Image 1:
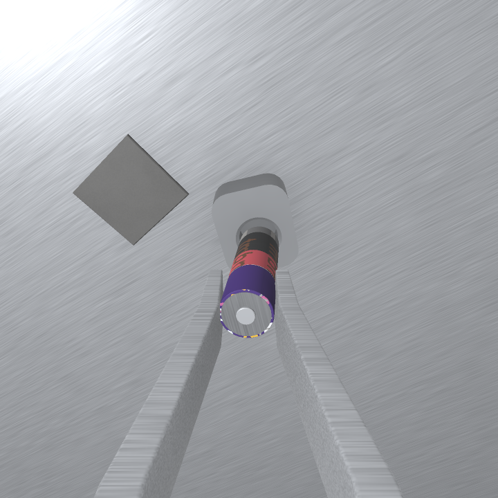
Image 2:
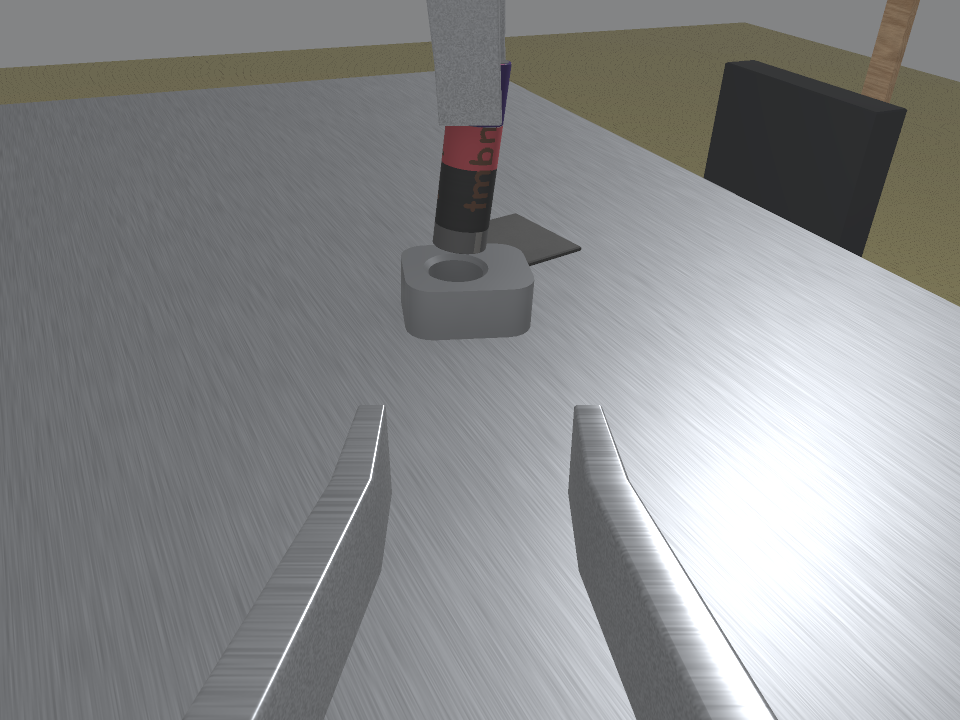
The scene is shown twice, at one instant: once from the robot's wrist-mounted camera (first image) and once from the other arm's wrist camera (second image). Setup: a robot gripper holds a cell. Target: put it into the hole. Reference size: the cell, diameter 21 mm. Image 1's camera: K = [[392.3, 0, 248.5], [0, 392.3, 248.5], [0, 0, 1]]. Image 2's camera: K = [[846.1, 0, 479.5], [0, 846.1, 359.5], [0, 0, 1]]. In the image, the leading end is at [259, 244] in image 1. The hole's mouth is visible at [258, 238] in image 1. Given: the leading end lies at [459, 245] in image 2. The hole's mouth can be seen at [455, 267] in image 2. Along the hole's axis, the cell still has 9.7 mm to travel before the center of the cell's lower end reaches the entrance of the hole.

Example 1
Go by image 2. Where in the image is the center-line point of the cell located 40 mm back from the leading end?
[472, 142]
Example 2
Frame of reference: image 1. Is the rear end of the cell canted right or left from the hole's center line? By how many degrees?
Left, 5°
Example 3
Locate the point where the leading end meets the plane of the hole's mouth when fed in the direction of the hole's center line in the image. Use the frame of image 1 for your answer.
[259, 237]
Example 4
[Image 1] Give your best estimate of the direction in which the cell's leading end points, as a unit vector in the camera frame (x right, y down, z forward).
[0.10, -0.38, 0.92]
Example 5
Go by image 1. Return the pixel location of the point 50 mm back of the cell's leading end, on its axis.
[250, 289]
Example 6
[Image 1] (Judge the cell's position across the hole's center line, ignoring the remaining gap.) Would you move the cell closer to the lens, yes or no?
No
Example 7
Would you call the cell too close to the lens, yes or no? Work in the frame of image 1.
Yes
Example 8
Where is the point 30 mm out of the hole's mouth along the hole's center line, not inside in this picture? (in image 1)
[260, 265]
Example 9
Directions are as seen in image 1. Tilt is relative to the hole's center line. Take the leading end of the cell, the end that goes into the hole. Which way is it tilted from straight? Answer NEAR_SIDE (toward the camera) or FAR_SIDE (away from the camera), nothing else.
FAR_SIDE
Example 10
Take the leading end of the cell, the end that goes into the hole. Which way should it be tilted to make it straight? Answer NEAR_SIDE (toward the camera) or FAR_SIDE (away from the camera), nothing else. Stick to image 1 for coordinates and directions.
NEAR_SIDE
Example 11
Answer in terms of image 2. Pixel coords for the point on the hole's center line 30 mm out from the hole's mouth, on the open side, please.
[458, 195]
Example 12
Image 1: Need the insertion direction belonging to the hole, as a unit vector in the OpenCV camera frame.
[0.00, -0.45, 0.89]
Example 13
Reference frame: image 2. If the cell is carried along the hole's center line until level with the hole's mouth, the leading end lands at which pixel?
[458, 267]
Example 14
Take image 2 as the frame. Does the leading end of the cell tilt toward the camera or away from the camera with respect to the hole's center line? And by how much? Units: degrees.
Toward, 5°
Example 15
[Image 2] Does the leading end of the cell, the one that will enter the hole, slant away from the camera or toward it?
toward
